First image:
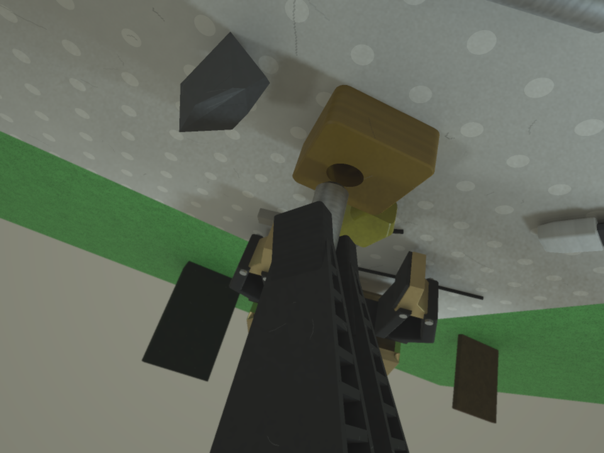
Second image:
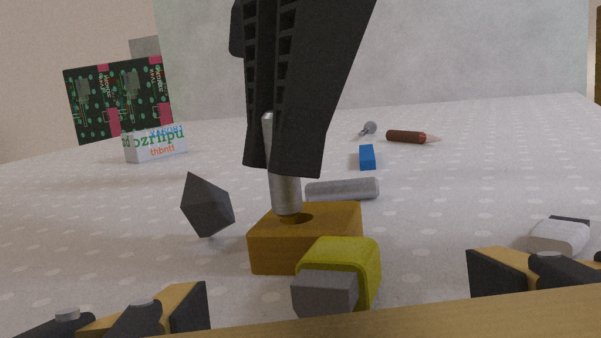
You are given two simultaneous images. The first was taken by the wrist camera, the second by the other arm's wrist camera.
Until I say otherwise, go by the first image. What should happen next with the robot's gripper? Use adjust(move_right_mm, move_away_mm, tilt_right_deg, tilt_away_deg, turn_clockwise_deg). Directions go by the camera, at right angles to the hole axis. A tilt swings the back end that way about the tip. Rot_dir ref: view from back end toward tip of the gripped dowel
adjust(3.0, -4.2, -1, -2, 0)
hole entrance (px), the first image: (344, 175)
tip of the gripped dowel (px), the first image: (333, 187)
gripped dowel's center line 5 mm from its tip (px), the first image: (330, 198)
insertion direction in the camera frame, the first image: [0.27, -0.86, 0.43]
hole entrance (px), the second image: (296, 218)
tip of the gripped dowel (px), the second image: (288, 213)
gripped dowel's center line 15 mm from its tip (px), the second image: (284, 178)
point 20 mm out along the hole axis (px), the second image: (290, 172)
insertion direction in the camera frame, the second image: [0.12, 0.97, 0.22]
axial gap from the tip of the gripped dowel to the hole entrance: 4 mm
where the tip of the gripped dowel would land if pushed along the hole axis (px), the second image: (289, 222)
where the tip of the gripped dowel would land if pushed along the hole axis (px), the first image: (335, 179)

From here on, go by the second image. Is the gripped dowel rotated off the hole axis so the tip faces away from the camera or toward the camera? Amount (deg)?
away, 2°
